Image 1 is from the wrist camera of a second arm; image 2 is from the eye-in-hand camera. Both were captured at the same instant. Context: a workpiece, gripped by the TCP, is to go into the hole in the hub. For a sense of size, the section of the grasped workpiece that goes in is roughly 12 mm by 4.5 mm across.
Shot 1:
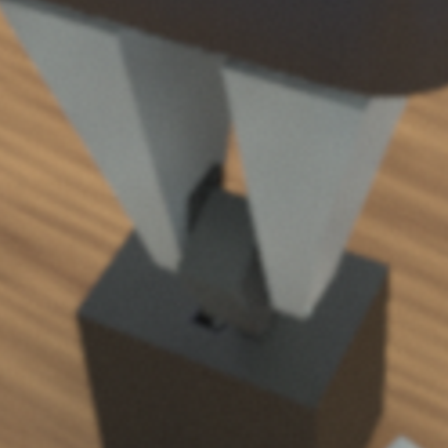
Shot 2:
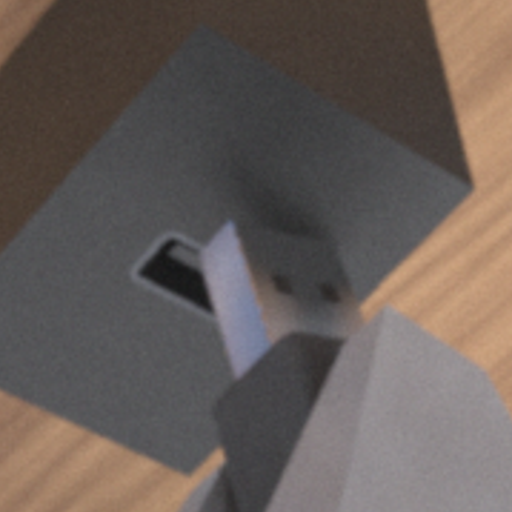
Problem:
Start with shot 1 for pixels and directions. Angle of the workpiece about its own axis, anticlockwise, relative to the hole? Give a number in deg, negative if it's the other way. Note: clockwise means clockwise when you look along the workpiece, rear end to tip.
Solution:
0

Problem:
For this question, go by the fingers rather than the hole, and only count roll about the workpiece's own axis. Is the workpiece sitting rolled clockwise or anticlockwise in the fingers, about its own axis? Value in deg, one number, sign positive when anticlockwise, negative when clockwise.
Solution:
0

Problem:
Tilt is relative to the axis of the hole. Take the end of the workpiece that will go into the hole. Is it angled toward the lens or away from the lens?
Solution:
Away from the lens

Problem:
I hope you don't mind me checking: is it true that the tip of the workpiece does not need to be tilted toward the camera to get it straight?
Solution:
No

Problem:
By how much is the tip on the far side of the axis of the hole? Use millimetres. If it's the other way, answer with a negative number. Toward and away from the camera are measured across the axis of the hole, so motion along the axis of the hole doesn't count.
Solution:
-3.8

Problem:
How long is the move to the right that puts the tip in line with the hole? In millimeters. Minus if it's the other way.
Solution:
-6.7

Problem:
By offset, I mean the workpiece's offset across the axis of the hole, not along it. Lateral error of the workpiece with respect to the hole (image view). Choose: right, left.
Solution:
Right

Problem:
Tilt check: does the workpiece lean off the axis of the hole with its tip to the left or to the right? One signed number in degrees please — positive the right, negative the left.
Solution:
+11

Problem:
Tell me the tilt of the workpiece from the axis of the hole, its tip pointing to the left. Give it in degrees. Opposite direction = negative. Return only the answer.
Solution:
-11
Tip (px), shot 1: (268, 306)
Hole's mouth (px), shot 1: (224, 297)
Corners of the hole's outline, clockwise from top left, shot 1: (227, 262), (256, 273), (220, 334), (190, 322)
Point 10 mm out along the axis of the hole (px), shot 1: (220, 257)
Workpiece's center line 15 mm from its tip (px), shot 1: (247, 273)
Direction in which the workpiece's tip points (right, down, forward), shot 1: [0.23, 0.45, 0.86]
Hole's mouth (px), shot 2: (212, 286)
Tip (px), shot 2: (267, 247)
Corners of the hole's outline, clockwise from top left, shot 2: (169, 234), (288, 298), (252, 335), (134, 274)
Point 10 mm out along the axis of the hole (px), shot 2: (210, 378)
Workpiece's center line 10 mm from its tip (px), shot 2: (305, 353)
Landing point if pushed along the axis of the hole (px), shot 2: (267, 228)
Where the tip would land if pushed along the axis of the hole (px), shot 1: (268, 315)

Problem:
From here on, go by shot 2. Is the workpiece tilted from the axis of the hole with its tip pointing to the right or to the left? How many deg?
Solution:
16 deg left

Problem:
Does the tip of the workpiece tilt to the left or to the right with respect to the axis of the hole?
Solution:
Left
